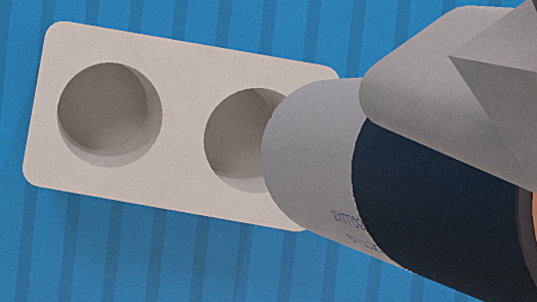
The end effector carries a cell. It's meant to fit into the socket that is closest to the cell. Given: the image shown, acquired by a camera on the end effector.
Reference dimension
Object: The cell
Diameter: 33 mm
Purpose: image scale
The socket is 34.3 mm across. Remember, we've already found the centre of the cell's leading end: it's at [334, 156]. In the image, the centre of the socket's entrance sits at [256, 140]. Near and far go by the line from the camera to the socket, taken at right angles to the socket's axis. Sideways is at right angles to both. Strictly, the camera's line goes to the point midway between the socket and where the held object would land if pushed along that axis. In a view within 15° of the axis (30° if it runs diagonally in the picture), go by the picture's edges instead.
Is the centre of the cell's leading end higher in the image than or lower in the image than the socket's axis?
Higher
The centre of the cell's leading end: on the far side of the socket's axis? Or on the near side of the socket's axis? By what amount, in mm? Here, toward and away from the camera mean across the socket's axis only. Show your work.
Tip at [334, 156], socket at [256, 140]
Gap along the axis ≈ 65.4 mm
Pushed straight in, it lands at [239, 118]
Its miss has a component of 24.8 px to the near side
Scale that way ≈ 3.11 px/mm
Offset = 24.8 / 3.11 = 8.0 mm
So: 8.0 mm to the near side
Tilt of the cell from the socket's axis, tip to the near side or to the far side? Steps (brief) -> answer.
Tip at [334, 156]
30 mm back along its center line: [441, 174]
If it were straight, that would be at [420, 191]
The difference has a component of 13.5 px to the far side
At about 6.19 px/mm, that's 13.5 / 6.19 = 2.2 mm
Its rear end leans asin(2.2 / 30) = 4° that way, so its tip points to the near side
So: Near side
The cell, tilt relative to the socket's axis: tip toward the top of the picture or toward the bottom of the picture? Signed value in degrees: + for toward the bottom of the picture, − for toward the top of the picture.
7
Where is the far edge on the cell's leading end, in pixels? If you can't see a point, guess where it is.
[401, 187]
